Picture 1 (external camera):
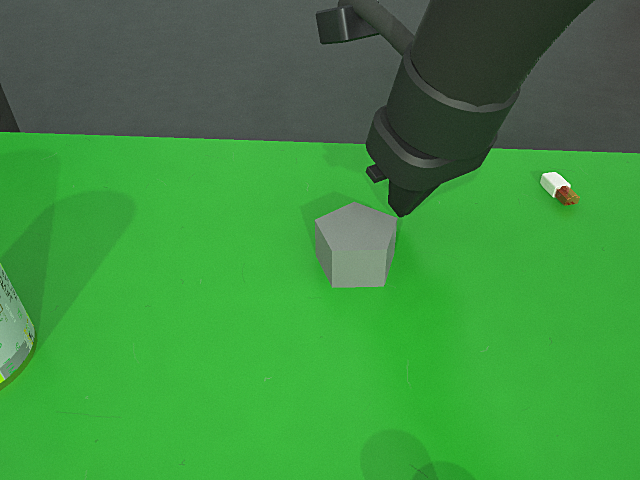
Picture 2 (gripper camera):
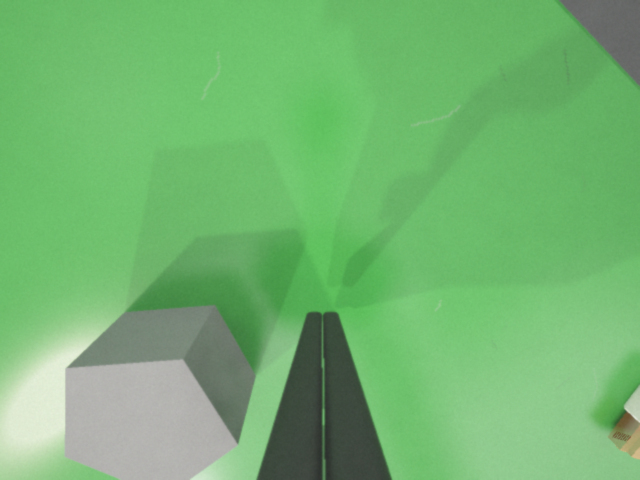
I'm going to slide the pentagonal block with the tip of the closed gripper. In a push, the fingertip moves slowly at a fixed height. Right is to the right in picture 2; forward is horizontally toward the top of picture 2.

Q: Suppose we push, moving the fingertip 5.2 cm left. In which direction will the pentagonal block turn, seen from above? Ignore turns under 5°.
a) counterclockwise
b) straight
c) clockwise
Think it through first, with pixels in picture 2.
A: The push goes from (322, 326) to (174, 324).
In picture 2, it goes mostly left.
The center of mass is at (165, 391). Projected to the push's height, it's at (170, 382).
The push's line passes above the center of mass.
Pushing left, above the center of mass, turns it counterclockwise.
Answer: a

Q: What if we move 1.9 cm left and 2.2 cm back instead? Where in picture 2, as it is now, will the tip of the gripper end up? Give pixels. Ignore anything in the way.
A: (270, 377)
